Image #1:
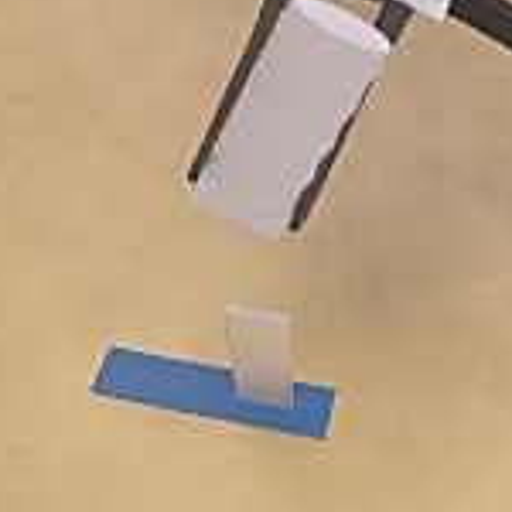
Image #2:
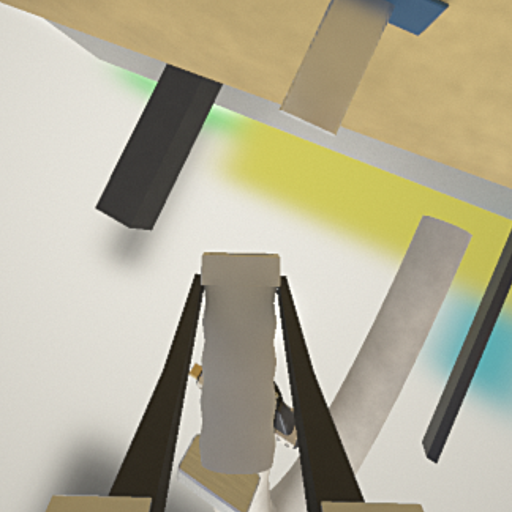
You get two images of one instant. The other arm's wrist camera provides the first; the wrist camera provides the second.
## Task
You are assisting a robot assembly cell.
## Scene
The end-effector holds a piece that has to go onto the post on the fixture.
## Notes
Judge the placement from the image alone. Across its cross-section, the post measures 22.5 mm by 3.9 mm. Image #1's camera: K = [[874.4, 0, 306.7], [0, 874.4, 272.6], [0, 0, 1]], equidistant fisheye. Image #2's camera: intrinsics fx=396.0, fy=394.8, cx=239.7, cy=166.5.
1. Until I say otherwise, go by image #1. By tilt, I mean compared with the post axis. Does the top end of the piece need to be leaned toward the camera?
No

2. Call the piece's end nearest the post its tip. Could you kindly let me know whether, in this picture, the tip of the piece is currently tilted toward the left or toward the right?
The tip is tilted toward the left.

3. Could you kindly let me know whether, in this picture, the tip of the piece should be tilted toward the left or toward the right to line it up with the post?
The tip should be tilted toward the right.

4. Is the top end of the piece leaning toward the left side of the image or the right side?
Right side

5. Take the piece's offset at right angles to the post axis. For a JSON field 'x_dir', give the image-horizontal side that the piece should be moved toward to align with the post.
right

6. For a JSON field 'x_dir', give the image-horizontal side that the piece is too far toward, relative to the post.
left

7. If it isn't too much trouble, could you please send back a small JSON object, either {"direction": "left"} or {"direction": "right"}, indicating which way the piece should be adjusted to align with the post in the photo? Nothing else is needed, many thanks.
{"direction": "right"}

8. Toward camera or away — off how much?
4.5 mm toward the camera.

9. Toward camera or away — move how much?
4.5 mm away from the camera.

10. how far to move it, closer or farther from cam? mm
farther, 4.5 mm
